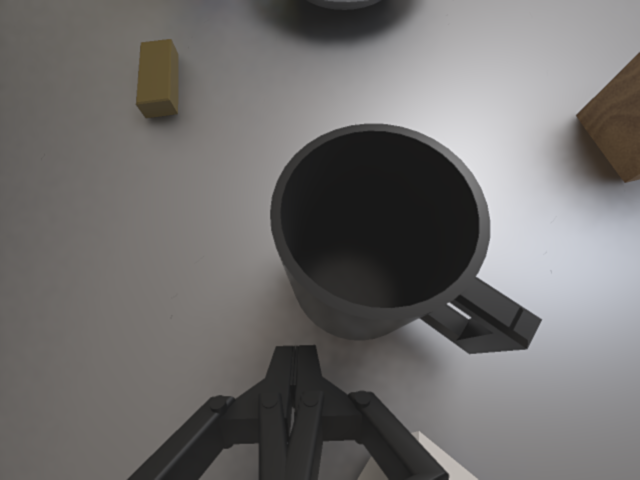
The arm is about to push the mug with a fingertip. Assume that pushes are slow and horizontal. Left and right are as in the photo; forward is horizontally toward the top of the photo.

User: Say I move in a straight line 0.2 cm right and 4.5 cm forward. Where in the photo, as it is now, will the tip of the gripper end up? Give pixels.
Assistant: (304, 245)

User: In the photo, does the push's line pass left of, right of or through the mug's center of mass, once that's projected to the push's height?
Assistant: Left of it

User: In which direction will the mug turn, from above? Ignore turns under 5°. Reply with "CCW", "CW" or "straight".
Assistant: CW
